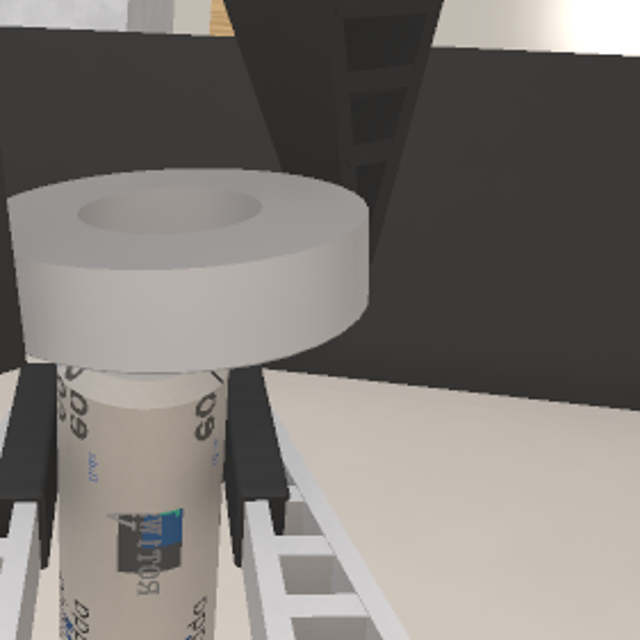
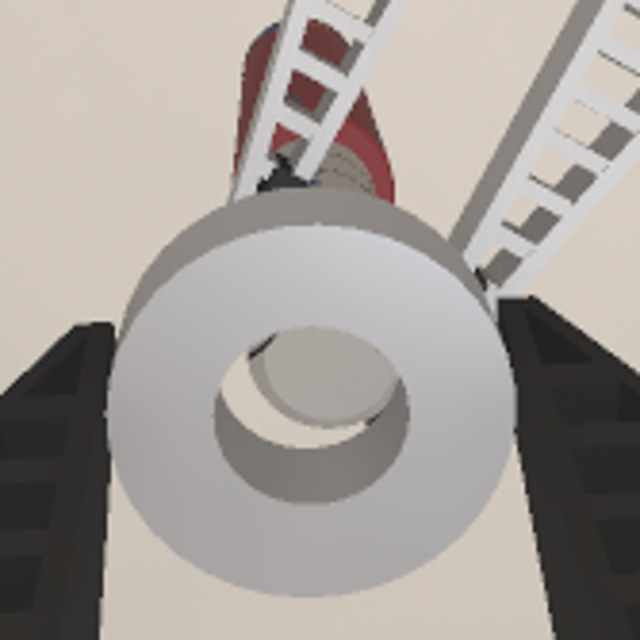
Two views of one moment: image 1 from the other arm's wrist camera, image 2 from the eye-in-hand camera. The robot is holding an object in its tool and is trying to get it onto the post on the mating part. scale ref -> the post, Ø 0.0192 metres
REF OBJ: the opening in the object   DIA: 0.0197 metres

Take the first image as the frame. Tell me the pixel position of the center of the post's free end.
[143, 344]
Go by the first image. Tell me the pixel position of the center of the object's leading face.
[173, 291]
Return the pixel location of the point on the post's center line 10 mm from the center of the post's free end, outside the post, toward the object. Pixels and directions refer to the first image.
[145, 261]
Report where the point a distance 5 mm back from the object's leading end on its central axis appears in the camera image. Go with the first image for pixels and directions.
[171, 247]
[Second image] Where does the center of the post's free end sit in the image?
[330, 354]
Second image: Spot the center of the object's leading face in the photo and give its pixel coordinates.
[307, 365]
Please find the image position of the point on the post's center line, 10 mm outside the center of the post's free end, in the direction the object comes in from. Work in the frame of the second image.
[335, 394]
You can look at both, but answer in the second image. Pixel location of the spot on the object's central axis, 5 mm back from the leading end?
[309, 391]
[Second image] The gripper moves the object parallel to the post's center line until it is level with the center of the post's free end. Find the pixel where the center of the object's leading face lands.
[306, 340]
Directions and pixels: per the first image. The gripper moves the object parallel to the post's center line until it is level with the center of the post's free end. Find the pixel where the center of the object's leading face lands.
[172, 344]
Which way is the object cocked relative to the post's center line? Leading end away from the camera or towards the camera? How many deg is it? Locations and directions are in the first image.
Towards, 5.5°
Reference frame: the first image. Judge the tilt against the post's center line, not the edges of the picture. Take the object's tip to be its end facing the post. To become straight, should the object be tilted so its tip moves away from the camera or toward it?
It should be tilted so its tip moves away from the camera.
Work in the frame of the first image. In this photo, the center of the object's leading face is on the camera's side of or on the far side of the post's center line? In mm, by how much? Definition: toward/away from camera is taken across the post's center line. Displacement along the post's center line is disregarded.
Far side, 0.1 mm
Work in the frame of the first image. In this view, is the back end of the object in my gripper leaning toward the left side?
Yes
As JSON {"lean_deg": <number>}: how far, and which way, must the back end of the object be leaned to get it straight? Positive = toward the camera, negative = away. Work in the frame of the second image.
{"lean_deg": 6.9}
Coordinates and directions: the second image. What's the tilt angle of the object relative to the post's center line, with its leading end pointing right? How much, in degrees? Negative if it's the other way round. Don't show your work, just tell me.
-0.1
